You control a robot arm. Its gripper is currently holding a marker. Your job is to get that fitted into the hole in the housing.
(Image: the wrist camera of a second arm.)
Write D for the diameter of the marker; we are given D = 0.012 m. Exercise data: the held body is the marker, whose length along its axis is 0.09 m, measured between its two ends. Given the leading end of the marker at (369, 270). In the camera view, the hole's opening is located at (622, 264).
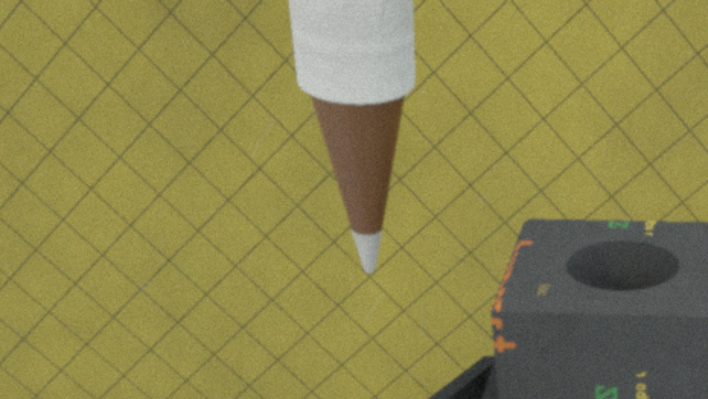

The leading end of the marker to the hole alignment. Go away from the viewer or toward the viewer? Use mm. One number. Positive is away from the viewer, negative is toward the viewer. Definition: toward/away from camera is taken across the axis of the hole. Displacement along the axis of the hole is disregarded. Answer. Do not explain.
+2

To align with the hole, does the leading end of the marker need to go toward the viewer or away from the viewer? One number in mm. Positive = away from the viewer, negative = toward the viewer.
+2

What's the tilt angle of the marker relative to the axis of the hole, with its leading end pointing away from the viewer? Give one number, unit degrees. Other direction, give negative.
+6.8

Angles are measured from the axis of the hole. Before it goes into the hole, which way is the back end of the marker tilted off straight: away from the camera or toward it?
The back end is tilted 6.8° toward the camera.

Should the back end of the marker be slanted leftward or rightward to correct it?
It should be slanted leftward.

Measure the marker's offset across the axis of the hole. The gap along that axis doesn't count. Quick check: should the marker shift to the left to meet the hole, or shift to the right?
It should shift to the right.

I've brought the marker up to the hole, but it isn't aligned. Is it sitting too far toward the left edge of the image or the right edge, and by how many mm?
The left edge, 31 mm

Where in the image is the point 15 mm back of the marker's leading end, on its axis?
(362, 156)

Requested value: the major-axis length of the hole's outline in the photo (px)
113

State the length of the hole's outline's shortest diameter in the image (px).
50

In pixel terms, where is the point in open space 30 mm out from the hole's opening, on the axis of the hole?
(621, 18)

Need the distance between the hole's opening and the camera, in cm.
12.4 cm

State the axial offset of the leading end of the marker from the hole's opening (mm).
2

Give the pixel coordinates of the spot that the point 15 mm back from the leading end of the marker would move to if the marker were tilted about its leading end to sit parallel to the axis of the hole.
(349, 150)

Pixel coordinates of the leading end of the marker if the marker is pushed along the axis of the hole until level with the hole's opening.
(372, 288)
